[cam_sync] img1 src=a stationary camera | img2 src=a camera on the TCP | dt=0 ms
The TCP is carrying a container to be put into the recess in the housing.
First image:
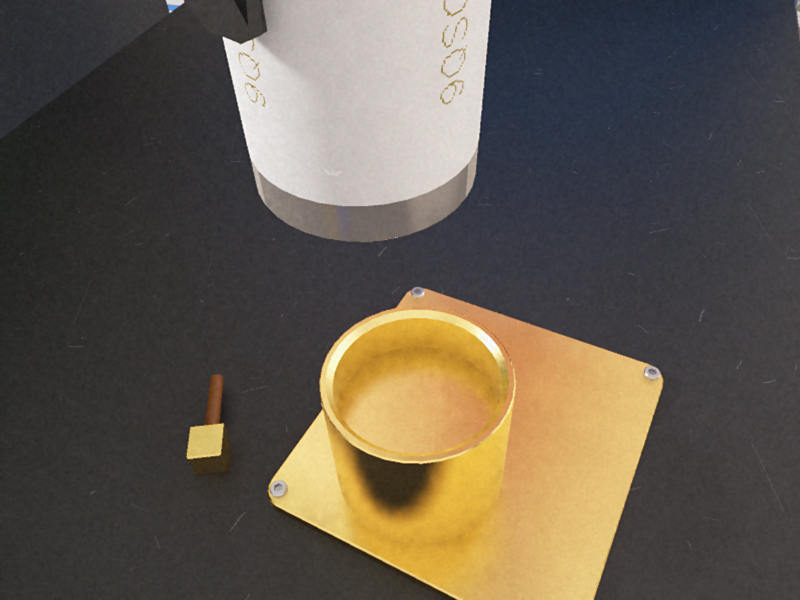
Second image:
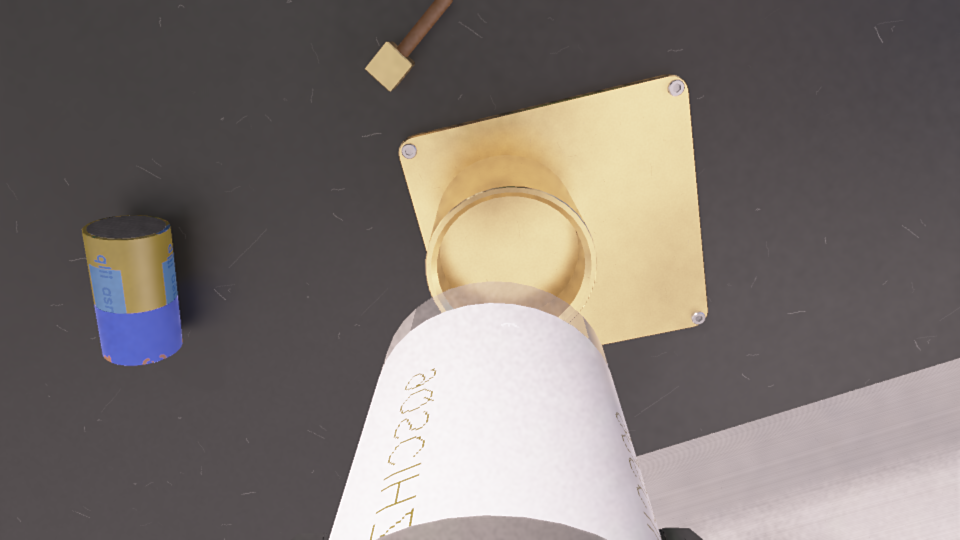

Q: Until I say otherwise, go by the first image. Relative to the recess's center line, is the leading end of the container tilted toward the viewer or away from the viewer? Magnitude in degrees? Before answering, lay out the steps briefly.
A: If it were straight, the container would be seen about 55° from end-on
It's seen about 52° from end-on
Its tail end leans 55 - 52 = 3° toward the viewer, so its leading end points away from the viewer
Answer: Away, 3 deg

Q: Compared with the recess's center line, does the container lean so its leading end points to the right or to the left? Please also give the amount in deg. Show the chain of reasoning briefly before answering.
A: Leading end at (366, 173)
30 mm back along its center line: (358, 50)
If it were straight, that would be at (354, 47)
The difference has a component of 3.4 px to the right
At about 5.01 px/mm, that's 3.4 / 5.01 = 0.7 mm
Its tail end leans asin(0.7 / 30) = 1° that way, so its leading end points to the left
Answer: Left, 1 deg

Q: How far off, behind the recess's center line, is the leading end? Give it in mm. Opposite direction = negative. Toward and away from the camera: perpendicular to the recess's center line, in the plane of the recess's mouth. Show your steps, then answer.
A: The first image: leading end at (366, 173), recess at (416, 376)
The second image: leading end at (495, 374), recess at (511, 270)
Let g be the gap along the axis, d the offset away from the first image's camera, and s the offset to the right in the first image
s ≈ -10.1 mm
In the first image it looks 47.5 mm out along the axis: 0.61 g + 0.79 d + 0.03 s = 47.5
In the second image it looks 23.5 mm out along the axis: 0.39 g - 0.55 d + 0.74 s = 23.5
Solving: g = 78.9 mm, d = -0.4 mm
Answer: -0.4
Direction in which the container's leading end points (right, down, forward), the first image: [0.02, 0.65, 0.76]
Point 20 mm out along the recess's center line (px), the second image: (513, 293)
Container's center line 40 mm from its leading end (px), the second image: (495, 518)
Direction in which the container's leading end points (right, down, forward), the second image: [0.03, -0.43, 0.90]
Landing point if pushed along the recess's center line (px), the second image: (491, 252)
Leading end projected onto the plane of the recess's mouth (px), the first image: (385, 379)
